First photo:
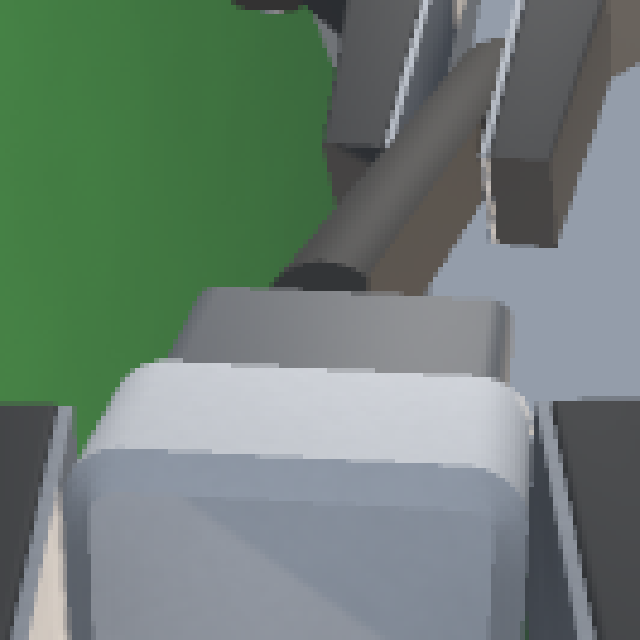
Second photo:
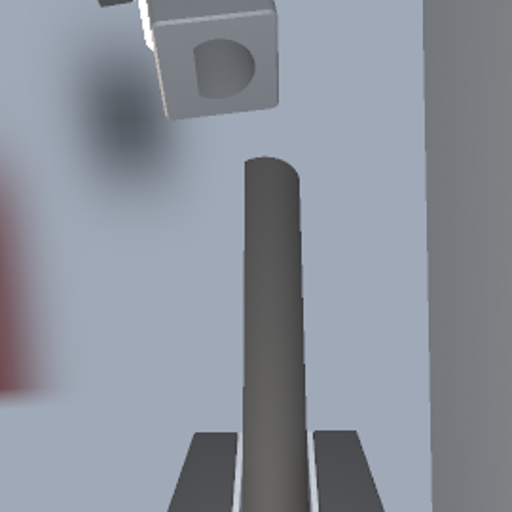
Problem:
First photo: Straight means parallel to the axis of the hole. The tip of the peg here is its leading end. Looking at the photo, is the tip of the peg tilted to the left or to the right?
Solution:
To the left.
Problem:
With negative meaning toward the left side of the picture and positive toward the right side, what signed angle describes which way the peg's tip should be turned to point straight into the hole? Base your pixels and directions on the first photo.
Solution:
+8°
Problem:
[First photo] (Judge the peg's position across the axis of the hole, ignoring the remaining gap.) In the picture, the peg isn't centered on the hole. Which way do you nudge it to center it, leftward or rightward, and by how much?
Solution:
Rightward, 4 mm
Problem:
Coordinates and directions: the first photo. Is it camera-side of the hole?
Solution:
No.
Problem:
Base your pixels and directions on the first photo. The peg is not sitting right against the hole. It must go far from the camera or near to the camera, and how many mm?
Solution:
Near to the camera, by 2 mm.
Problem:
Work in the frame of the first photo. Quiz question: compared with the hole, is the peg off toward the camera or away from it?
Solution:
Away from it
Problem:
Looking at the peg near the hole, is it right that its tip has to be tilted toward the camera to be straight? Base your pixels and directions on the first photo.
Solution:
Yes
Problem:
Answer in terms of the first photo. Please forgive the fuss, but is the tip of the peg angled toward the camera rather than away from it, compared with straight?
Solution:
No
